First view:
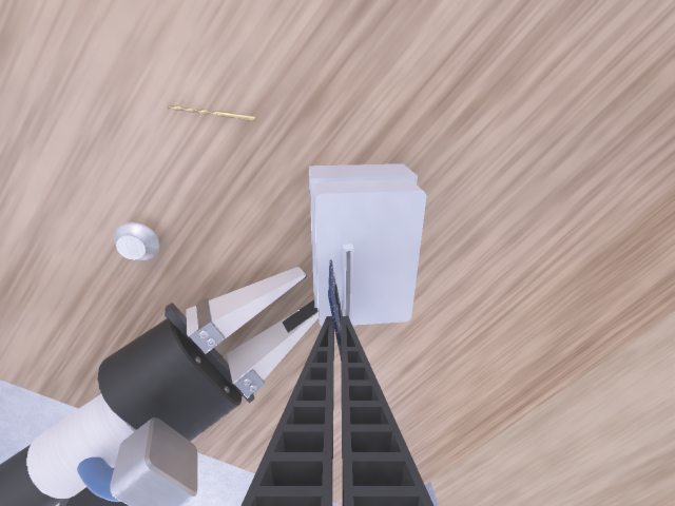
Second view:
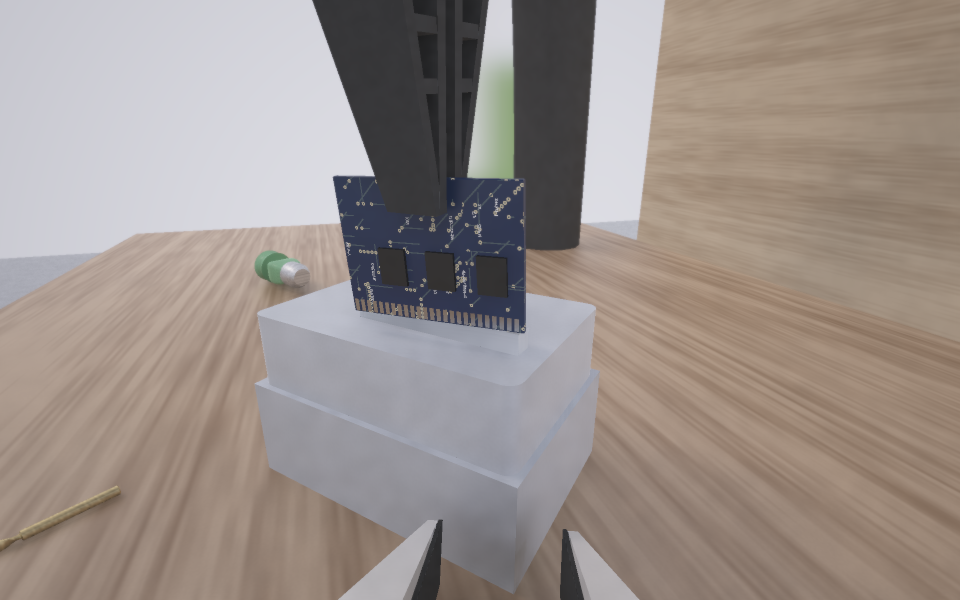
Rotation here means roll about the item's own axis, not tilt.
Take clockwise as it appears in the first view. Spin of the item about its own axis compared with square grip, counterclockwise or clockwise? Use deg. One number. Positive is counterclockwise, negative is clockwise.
+8.8
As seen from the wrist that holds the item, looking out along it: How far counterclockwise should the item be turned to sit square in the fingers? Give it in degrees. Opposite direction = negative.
-8.8
